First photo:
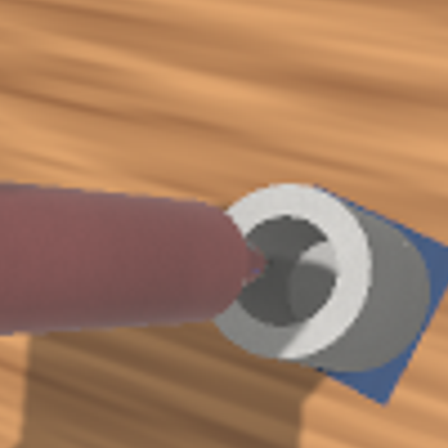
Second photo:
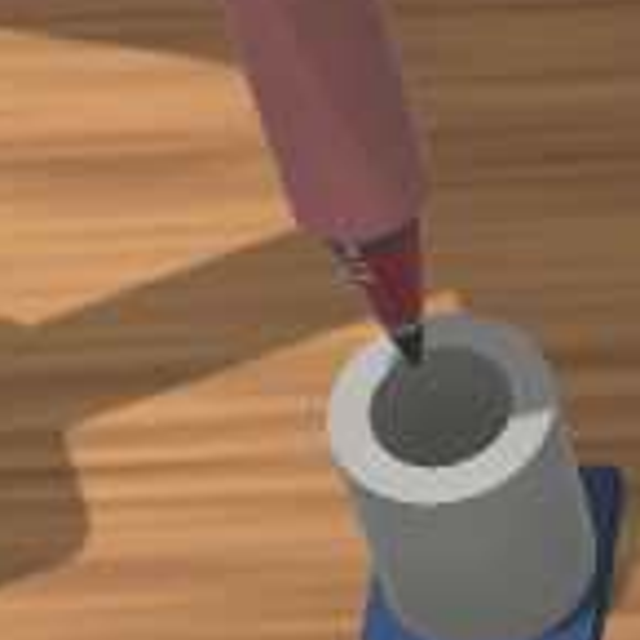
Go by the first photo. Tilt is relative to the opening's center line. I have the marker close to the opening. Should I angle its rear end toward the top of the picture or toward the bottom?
Top
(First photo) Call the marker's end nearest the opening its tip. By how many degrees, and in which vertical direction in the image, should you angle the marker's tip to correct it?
6° down
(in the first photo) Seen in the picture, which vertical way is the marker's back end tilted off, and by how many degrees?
Down, 6°
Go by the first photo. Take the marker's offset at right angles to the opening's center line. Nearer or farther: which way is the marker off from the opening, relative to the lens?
Nearer
